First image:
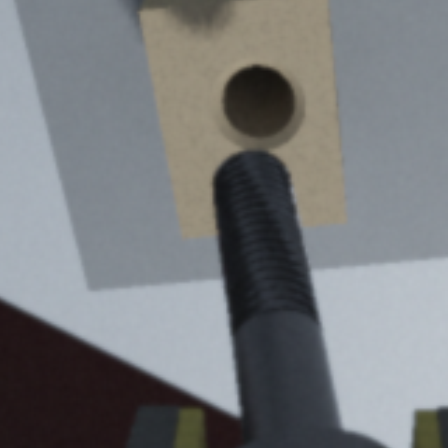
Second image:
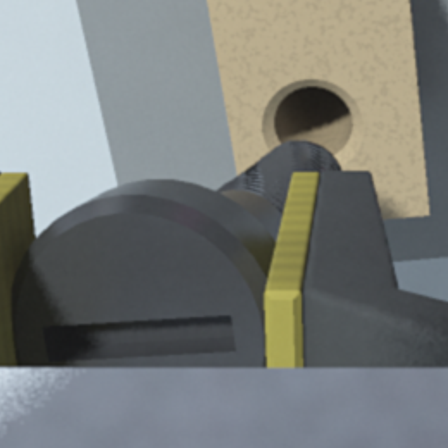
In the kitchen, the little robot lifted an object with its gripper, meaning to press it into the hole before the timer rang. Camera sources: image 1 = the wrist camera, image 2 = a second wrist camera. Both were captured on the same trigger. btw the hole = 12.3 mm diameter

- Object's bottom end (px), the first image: (251, 181)
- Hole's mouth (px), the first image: (258, 105)
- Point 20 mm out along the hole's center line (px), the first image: (253, 149)
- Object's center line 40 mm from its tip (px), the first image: (283, 377)
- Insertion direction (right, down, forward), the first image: [0.00, -0.58, 0.82]
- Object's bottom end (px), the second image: (302, 182)
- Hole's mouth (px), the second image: (312, 127)
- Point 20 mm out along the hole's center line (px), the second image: (305, 180)
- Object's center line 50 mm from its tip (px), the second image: (196, 284)
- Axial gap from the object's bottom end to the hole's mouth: 26.3 mm
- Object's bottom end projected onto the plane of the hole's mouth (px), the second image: (312, 112)
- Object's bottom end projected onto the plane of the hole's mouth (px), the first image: (258, 119)
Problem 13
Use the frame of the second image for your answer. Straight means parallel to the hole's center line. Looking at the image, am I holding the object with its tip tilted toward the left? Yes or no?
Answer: No
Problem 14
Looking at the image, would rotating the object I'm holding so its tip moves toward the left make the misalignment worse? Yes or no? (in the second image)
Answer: No
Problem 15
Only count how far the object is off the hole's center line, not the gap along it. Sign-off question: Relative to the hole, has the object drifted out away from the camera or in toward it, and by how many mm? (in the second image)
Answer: In toward the camera, 2.4 mm
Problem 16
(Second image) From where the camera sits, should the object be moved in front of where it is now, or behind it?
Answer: behind
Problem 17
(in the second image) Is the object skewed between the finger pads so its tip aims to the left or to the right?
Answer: Right
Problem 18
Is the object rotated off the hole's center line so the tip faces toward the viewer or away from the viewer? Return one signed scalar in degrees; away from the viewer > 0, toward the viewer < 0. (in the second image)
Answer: +12
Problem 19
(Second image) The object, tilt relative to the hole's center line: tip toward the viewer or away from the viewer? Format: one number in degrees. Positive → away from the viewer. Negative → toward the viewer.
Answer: +12
